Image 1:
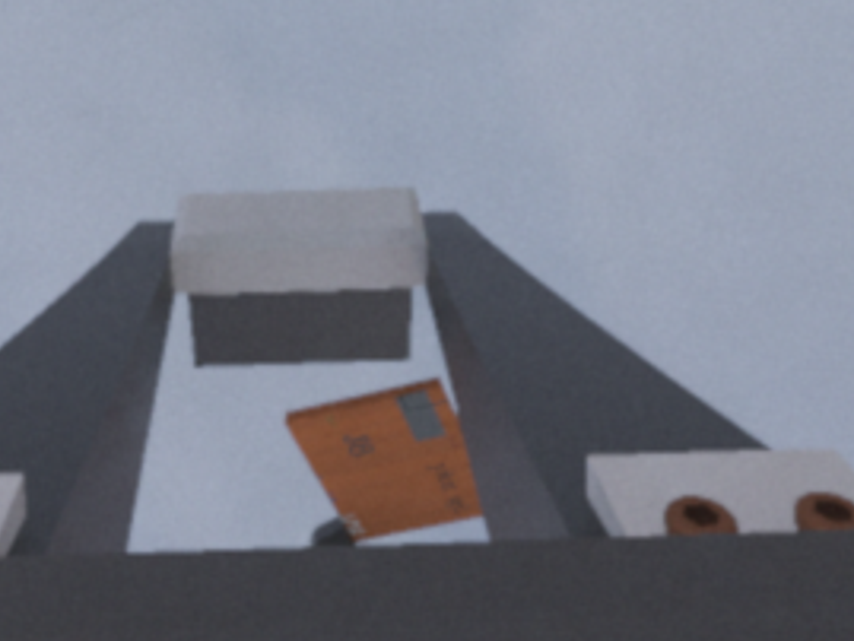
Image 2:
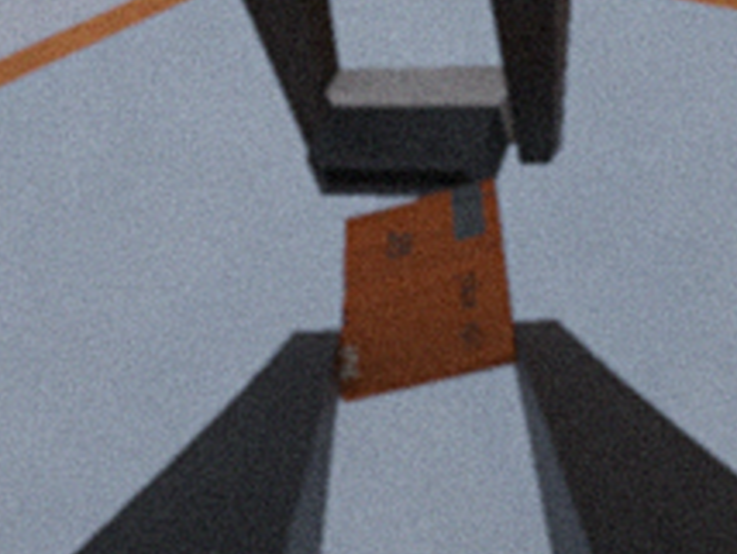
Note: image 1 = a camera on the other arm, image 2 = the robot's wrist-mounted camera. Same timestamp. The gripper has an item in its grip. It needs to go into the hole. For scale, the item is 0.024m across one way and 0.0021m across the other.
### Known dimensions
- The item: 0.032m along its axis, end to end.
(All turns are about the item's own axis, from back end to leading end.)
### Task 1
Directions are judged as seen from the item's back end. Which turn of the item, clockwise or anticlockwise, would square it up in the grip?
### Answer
clockwise
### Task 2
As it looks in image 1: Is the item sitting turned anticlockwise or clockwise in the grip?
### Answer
clockwise
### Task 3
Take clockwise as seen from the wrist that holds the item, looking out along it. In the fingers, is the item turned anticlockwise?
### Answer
yes
